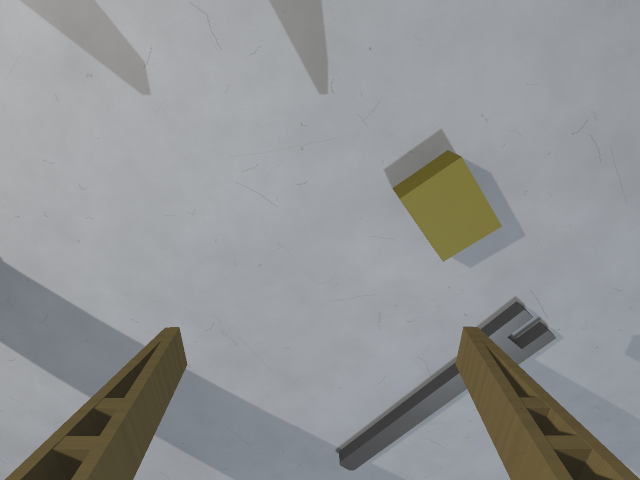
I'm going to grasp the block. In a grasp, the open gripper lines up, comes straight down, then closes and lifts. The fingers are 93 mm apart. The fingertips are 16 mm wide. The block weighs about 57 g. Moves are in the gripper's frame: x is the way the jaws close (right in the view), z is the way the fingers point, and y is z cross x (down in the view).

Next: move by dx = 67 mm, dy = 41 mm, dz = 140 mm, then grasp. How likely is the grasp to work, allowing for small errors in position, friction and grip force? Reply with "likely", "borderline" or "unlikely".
unlikely

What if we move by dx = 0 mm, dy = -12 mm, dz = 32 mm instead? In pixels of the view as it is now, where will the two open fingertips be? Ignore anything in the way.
(207, 269) and (435, 269)

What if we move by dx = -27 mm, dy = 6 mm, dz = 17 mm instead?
(133, 327) and (370, 327)

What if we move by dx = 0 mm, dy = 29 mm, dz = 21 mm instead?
(212, 365) and (429, 365)

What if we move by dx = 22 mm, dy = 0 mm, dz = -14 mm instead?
(239, 379) and (550, 379)
